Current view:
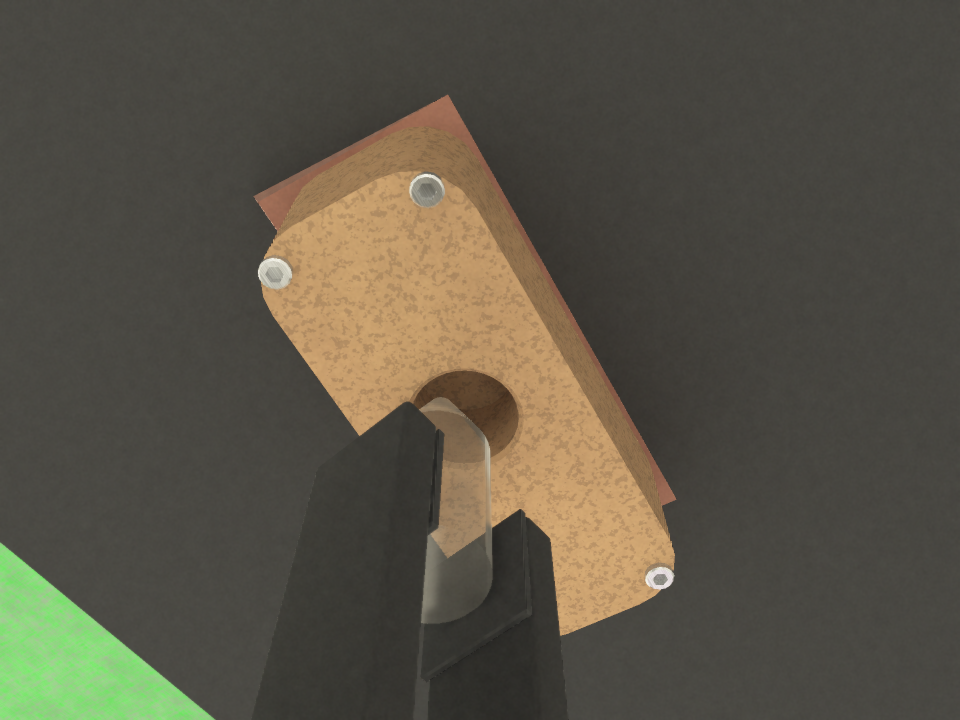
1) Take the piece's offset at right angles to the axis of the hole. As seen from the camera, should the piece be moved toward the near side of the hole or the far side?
far

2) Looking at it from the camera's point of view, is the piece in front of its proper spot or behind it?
front

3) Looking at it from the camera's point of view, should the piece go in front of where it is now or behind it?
behind

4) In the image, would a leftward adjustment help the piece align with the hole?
No

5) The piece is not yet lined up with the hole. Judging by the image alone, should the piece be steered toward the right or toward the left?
Toward the right

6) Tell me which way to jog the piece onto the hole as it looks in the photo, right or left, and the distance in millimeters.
Right, 5 millimeters
